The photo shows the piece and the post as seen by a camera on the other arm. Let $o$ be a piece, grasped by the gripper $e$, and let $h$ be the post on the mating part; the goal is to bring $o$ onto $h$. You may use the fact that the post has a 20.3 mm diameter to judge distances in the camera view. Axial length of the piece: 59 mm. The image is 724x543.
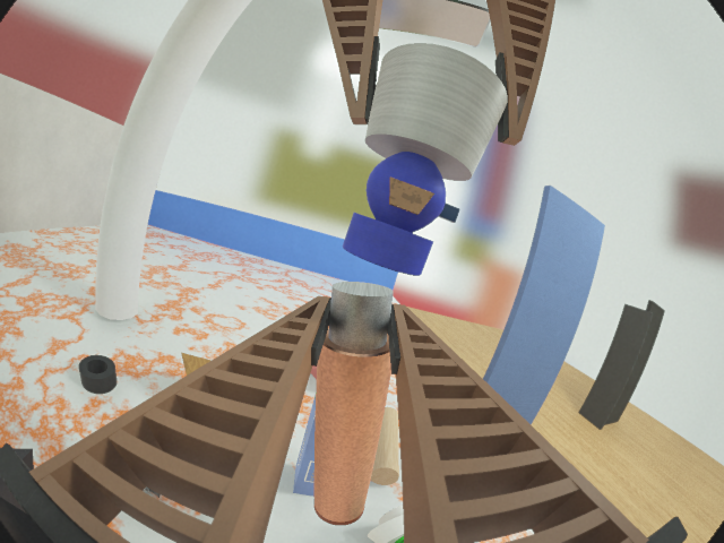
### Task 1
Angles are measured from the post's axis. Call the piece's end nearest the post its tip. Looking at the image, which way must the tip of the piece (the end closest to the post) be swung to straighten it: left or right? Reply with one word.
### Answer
right
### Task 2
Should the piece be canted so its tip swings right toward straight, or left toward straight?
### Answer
Right
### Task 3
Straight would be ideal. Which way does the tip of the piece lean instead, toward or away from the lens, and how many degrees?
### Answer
Away from the lens, 1.8°
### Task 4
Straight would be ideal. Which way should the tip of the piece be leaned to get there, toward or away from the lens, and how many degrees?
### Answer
Toward the lens, 1.8°
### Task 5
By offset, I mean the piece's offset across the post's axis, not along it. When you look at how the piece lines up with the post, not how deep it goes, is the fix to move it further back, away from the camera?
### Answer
Yes
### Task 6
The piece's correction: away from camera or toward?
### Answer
Away from the camera.
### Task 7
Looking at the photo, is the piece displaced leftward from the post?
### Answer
No
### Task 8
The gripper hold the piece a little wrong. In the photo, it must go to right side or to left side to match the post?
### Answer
Left side
